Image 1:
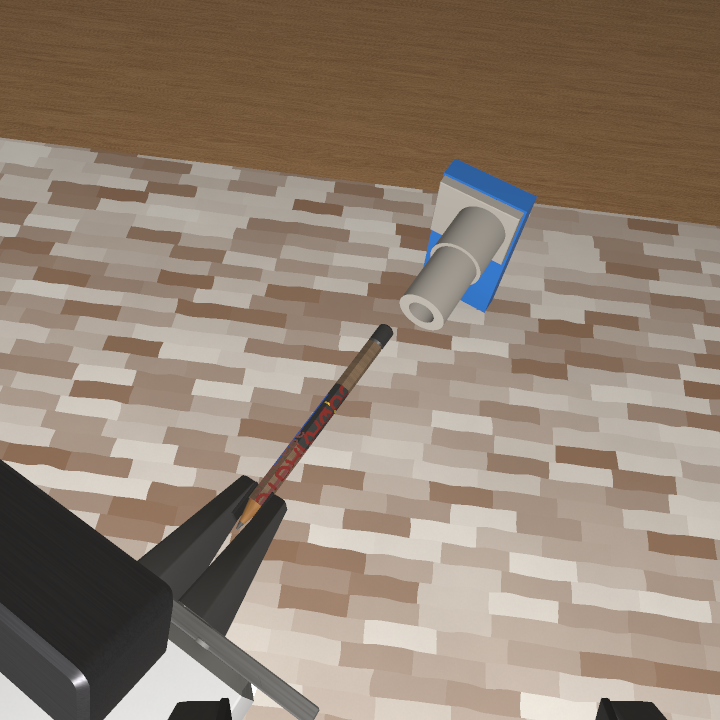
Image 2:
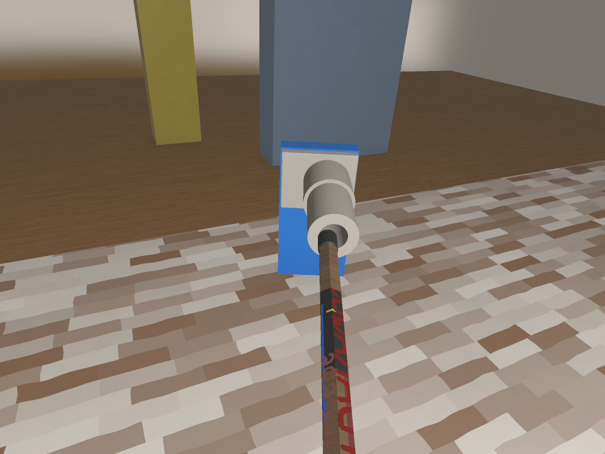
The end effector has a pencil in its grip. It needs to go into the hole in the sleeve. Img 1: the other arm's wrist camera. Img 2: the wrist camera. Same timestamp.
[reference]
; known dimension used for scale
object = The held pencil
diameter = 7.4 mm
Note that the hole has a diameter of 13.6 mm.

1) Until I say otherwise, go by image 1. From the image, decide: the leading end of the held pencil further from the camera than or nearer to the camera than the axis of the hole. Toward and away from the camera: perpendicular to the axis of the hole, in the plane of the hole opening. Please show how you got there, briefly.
Image 1: leading end at (387, 328), hole at (421, 312)
Image 2: leading end at (327, 236), hole at (333, 236)
Let g be the gap along the axis, d the offset away from image 1's camera, and s the offset to the right in image 1
s ≈ -8.5 mm
In image 1 it looks 14.0 mm out along the axis: 0.85 g + 0.52 d + 0.01 s = 14.0
In image 2 it looks -0.4 mm out along the axis: 0.53 g + 0.78 d + 0.34 s = -0.4
Solving: g = 25.0 mm, d = -13.8 mm
Answer: nearer

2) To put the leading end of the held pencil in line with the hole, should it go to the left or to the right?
right

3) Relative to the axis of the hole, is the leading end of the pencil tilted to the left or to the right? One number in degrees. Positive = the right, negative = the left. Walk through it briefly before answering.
Leading end at (387, 328)
50 mm back along its center line: (321, 416)
If it were straight, that would be at (323, 416)
The difference has a component of 2.2 px to the left
At about 2.47 px/mm, that's 2.2 / 2.47 = 0.9 mm
Its tail end leans asin(0.9 / 50) = 1° that way, so its leading end points to the right
Answer: 1

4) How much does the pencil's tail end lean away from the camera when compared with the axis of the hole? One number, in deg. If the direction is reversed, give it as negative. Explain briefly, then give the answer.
If it were straight, the pencil would be seen about 62° from end-on
It's seen about 63° from end-on
Its tail end leans 63 - 62 = 1° further from the camera, so its leading end points nearer to the camera
Answer: 1
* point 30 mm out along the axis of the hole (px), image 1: (389, 358)
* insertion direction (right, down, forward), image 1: [0.54, -0.74, 0.41]
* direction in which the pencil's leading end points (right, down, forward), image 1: [0.55, -0.73, 0.39]
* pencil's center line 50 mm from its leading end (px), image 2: (332, 331)
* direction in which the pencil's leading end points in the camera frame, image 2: [0.03, -0.51, 0.86]
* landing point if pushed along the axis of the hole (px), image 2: (324, 207)
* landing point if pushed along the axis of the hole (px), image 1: (415, 289)

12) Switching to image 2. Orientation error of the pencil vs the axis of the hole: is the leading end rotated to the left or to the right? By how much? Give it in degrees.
right, 1°
